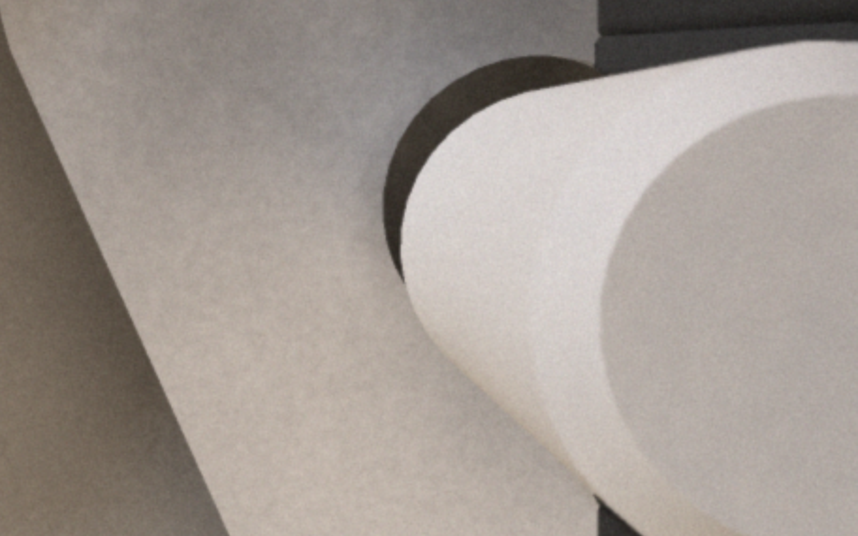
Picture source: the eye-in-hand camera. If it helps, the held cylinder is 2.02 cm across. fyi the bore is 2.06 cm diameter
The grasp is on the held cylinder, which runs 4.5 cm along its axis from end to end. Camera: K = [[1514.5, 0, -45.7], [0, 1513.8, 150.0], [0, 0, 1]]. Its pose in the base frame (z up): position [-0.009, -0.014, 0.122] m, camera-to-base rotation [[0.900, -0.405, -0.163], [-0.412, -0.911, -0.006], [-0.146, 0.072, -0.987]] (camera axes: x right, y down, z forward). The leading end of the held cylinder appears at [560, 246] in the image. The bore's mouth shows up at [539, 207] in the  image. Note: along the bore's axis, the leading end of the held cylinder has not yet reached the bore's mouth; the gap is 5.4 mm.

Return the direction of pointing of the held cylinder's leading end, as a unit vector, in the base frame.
[0.00, -0.08, -1.00]
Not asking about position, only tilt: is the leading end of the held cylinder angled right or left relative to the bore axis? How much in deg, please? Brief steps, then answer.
Leading end at [560, 246]
30 mm back along its center line: [708, 288]
If it were straight, that would be at [727, 337]
The difference has a component of 20.1 px left
At about 23.88 px/mm, that's 20.1 / 23.88 = 0.8 mm
Its back end leans asin(0.8 / 30) = 2° that way, so its leading end points right
Answer: right, 2 degrees
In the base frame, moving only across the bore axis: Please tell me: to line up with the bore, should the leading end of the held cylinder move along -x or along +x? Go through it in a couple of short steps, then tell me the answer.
Move right ≈ -0.1 mm, along [0.91, -0.42, 0.00]
Move down in the image ≈ -1.9 mm, along [-0.42, -0.91, 0.00]
x: -0.1 × 0.91 + -1.9 × -0.42 = 0.7 mm
Answer: +x
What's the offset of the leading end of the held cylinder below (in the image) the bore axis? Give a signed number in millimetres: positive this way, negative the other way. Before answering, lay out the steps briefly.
Leading end at [560, 246], bore at [539, 207]
Gap along the axis ≈ 5.4 mm
Pushed straight in, it lands at [540, 235]
Its miss has a component of 27.9 px down in the image
Scale that way ≈ 14.71 px/mm
Offset = 27.9 / 14.71 = 1.9 mm
Answer: +1.9
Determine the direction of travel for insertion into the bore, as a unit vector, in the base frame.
[0.00, 0.00, -1.00]
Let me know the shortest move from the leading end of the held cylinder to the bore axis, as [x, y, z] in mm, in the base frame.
[0.7, 1.8, 0.0]
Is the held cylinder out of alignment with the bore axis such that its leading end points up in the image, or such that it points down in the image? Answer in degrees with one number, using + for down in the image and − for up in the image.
+4
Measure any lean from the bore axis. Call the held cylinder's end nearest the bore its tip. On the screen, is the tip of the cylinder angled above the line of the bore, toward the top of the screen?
No
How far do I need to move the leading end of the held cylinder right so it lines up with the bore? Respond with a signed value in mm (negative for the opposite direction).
-0.1
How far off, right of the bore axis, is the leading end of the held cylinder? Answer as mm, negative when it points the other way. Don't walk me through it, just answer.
+0.1
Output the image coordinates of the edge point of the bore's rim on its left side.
[382, 205]
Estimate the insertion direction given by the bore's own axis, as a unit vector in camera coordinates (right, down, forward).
[0.15, -0.07, 0.99]
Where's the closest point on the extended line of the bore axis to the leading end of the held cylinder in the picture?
[559, 216]
